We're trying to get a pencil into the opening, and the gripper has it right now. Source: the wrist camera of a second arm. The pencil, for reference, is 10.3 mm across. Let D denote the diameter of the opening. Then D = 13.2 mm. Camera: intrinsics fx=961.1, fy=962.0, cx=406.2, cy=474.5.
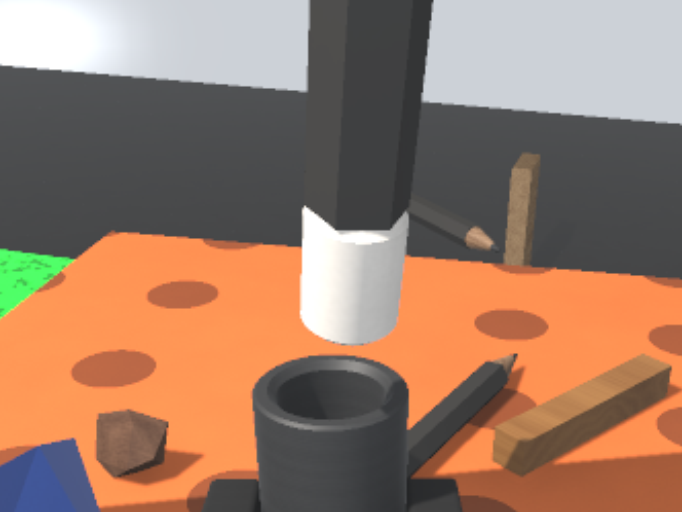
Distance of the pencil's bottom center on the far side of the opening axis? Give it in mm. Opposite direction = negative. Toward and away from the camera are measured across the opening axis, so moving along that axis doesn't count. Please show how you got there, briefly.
Bottom at (348, 322), opening at (330, 387)
Gap along the axis ≈ 11.5 mm
Pushed straight in, it lands at (350, 415)
Its miss has a component of 28.4 px toward the camera
Scale that way ≈ 4.22 px/mm
Offset = 28.4 / 4.22 = 6.7 mm
So: -6.7
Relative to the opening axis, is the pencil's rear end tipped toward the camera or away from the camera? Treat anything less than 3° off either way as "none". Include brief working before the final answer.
If it were straight, the pencil would be seen about 66° from end-on
It's seen about 54° from end-on
Its rear end leans 66 - 54 = 12° toward the camera, so its bottom points away from the camera
So: toward
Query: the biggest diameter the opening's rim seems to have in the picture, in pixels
110 px
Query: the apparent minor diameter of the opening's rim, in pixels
53 px
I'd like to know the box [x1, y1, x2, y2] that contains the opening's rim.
[275, 362, 385, 415]
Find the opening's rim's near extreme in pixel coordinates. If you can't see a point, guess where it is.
(330, 415)
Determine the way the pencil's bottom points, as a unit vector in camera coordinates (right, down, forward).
[-0.10, 0.71, 0.70]
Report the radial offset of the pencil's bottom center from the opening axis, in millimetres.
7.1 mm
